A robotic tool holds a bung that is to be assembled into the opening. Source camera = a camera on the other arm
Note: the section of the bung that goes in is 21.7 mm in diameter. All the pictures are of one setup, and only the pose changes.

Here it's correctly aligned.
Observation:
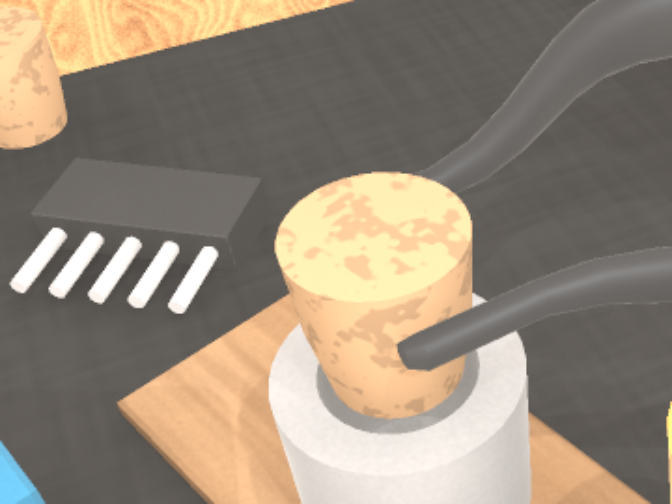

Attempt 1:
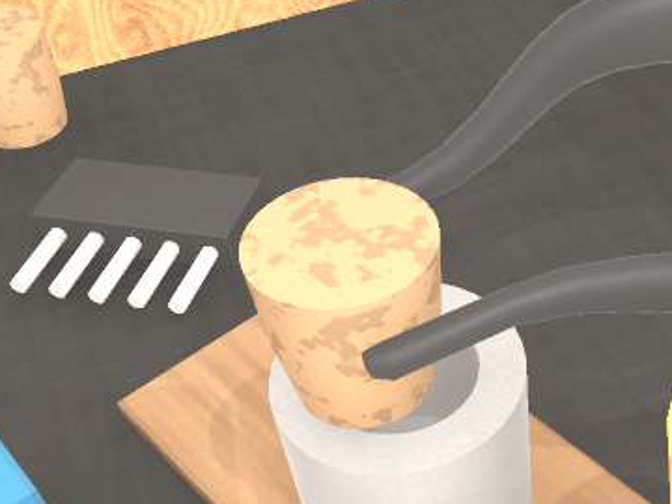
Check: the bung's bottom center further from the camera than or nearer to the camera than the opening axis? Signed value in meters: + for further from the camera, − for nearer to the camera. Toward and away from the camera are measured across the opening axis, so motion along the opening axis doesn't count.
-0.0016

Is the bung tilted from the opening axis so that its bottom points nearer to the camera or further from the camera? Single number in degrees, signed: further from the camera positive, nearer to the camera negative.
0
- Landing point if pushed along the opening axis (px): (367, 384)

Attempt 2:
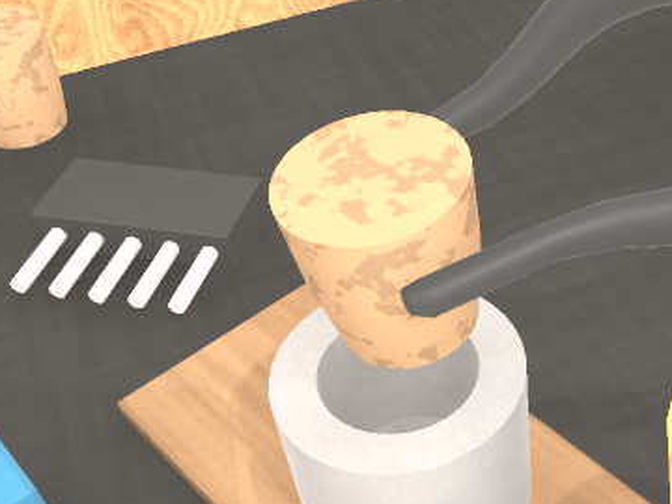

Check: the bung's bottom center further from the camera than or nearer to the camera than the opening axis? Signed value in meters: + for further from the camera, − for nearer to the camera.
0.0009

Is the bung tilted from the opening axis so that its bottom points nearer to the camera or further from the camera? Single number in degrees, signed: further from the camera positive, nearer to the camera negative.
2
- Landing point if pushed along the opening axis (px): (417, 361)
